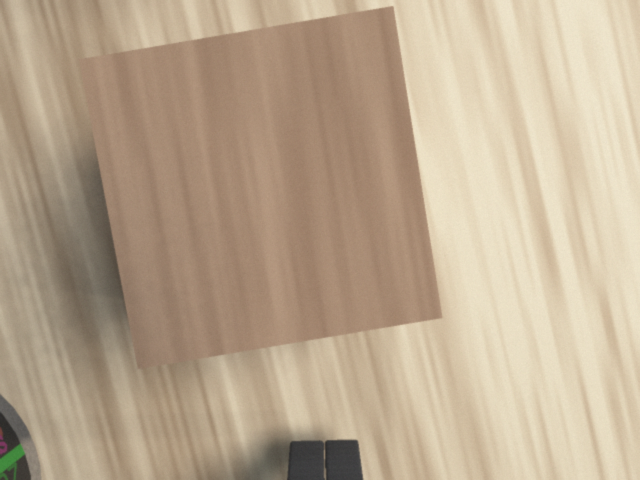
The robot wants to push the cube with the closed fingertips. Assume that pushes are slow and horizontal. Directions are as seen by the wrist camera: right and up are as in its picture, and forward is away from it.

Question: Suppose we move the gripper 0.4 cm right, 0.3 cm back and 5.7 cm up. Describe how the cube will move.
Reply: It slides, and turns counterclockwise by about 10° (seen from above).
